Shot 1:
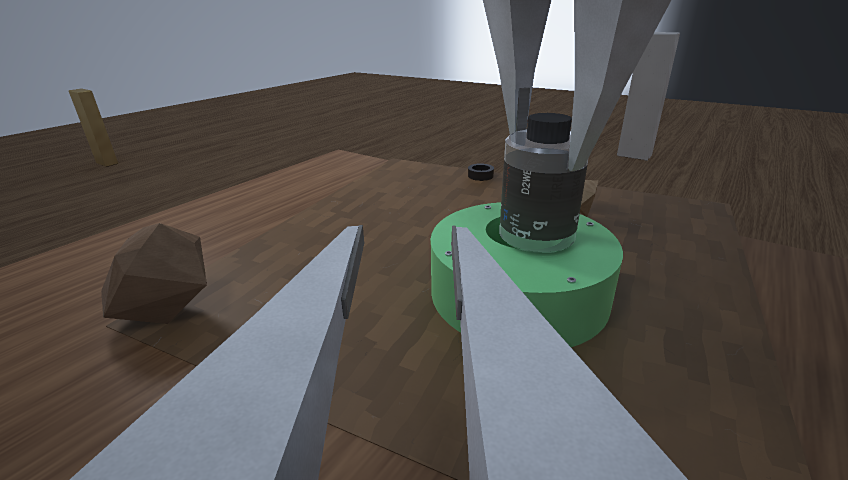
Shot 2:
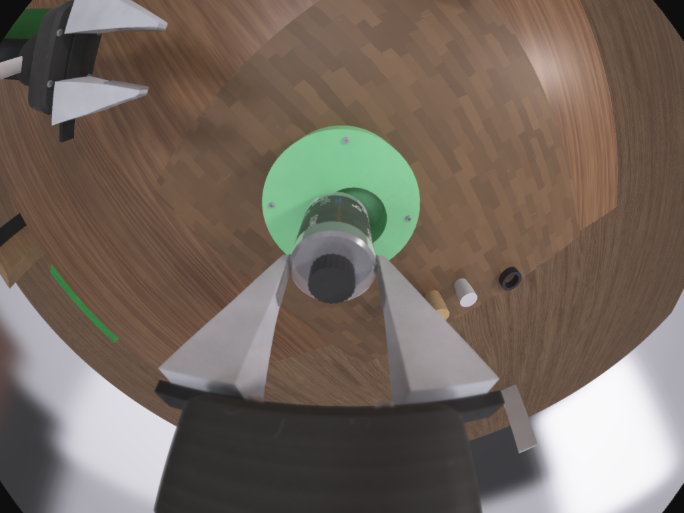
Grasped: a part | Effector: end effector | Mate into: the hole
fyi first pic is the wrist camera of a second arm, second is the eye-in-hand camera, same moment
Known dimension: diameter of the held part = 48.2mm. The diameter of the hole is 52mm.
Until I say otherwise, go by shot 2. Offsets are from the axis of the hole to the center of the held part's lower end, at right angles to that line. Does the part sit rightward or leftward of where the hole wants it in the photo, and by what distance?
Leftward, 12.7 mm
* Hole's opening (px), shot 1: (524, 230)
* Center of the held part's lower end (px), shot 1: (536, 236)
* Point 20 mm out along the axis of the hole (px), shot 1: (526, 203)
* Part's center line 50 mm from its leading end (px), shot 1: (544, 162)
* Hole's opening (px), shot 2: (353, 219)
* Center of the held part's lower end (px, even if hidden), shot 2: (336, 221)
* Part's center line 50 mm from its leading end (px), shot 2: (333, 257)
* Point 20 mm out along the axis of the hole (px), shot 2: (353, 232)
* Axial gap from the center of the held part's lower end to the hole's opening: 1.7 mm
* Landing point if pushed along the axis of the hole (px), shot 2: (336, 220)
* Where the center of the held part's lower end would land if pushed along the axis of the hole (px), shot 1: (536, 238)

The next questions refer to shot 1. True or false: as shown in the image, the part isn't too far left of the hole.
True
